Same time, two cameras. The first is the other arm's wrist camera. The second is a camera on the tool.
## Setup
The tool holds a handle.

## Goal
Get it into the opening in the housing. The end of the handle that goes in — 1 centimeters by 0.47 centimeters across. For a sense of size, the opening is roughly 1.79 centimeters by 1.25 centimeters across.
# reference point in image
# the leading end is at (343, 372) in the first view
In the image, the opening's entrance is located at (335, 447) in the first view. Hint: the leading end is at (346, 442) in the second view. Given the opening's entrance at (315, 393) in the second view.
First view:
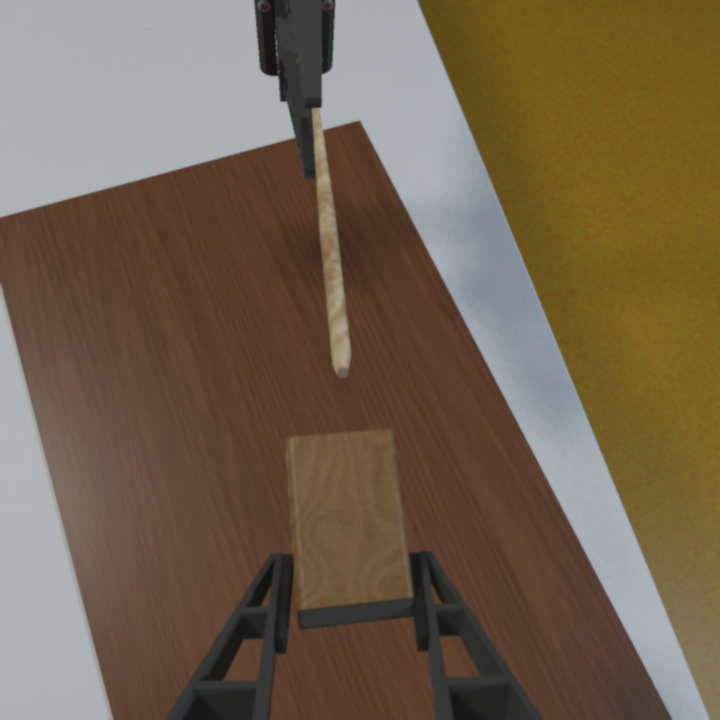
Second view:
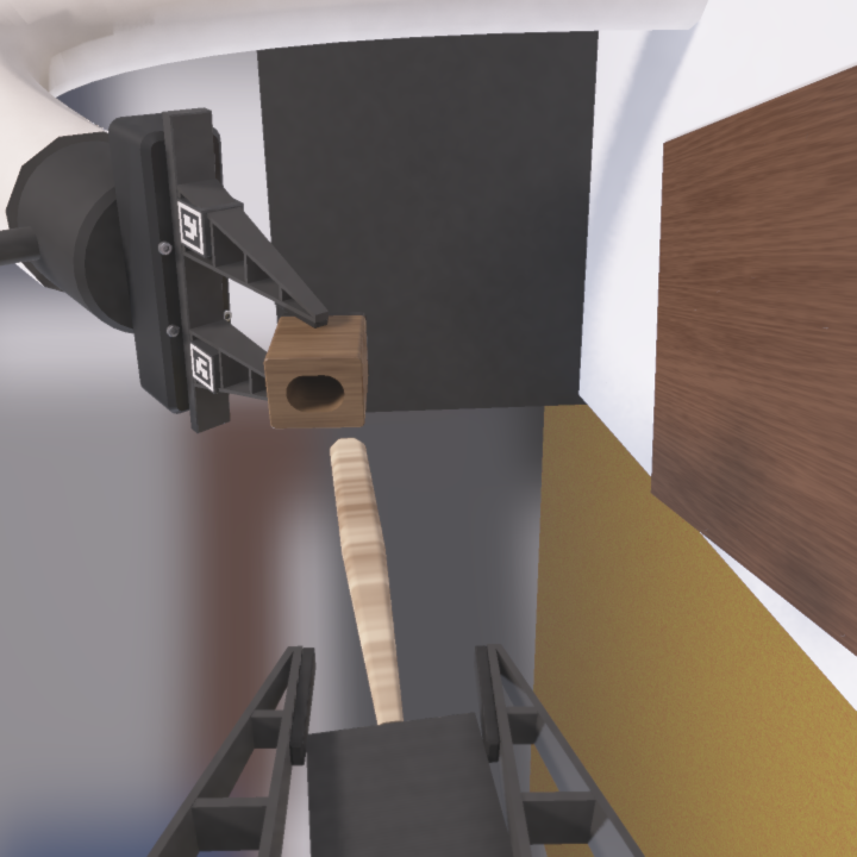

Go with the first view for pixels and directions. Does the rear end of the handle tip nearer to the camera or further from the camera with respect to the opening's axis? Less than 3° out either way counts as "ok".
Further
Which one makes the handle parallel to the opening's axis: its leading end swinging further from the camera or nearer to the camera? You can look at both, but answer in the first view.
Further
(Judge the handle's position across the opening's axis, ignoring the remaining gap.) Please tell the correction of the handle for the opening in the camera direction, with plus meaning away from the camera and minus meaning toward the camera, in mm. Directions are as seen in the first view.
-11.0 mm
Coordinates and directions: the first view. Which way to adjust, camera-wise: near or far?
Near.
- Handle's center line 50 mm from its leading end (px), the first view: (327, 225)
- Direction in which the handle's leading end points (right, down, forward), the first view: [0.10, 0.88, -0.46]
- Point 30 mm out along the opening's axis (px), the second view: (305, 441)
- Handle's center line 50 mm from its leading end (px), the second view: (363, 548)
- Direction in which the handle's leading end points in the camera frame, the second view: [-0.16, -0.48, 0.86]
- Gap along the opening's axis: 22.7 mm
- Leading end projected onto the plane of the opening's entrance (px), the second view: (350, 407)
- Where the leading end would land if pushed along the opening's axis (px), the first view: (351, 455)
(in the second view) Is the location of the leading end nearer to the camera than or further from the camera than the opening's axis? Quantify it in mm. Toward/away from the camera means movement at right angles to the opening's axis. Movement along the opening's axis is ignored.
Further, 2.7 mm
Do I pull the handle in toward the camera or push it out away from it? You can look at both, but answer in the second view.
Pull it in toward the camera, 2.7 mm.
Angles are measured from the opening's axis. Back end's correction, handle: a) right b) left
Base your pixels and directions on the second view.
b
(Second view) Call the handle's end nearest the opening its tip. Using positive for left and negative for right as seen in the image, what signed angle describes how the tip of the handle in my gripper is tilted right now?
7°
